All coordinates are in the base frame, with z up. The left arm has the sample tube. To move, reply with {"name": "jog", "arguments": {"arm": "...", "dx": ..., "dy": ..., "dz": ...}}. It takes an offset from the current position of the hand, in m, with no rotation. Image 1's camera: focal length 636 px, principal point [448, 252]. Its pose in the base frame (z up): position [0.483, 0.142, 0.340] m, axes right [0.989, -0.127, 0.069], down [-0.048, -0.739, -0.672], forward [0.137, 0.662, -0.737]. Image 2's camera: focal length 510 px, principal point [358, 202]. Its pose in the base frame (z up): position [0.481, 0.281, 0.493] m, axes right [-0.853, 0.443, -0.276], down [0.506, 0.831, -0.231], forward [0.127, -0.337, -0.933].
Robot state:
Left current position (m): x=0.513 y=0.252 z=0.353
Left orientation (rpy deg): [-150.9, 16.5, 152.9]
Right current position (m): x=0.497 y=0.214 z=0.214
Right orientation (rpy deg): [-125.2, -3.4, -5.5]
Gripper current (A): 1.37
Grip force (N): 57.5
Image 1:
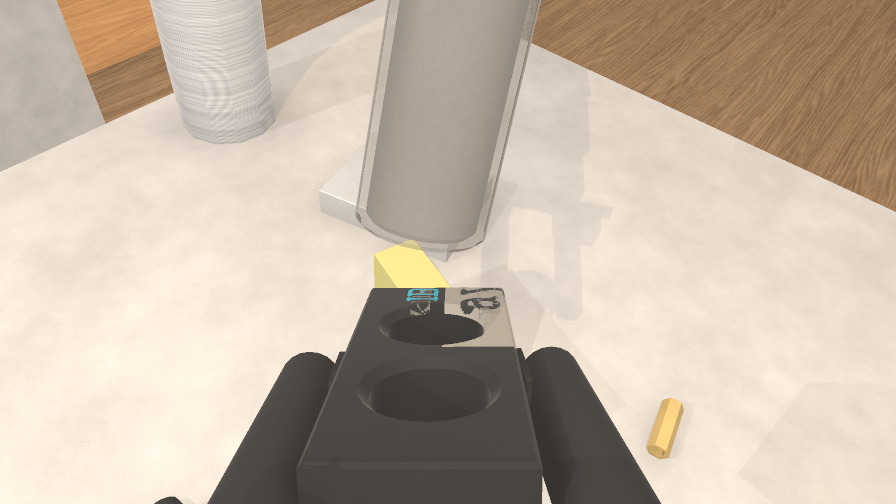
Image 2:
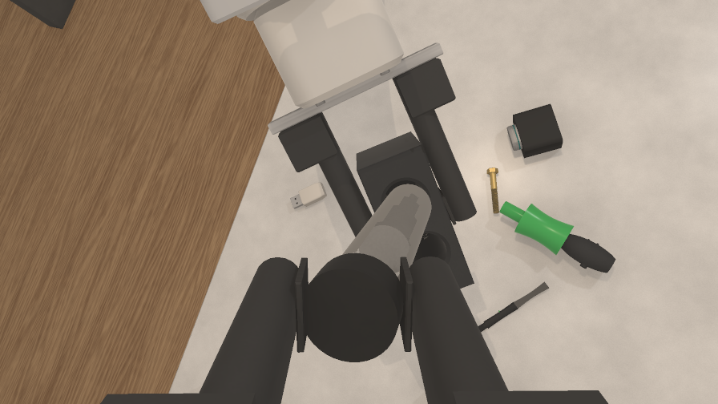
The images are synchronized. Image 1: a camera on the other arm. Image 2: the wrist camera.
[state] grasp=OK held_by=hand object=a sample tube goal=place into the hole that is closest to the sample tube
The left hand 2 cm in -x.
{"name": "jog", "arguments": {"arm": "left", "dx": -0.020, "dy": 0.000, "dz": 0.000}}

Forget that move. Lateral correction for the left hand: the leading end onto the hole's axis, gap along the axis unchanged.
{"name": "jog", "arguments": {"arm": "left", "dx": 0.002, "dy": 0.005, "dz": -0.004}}
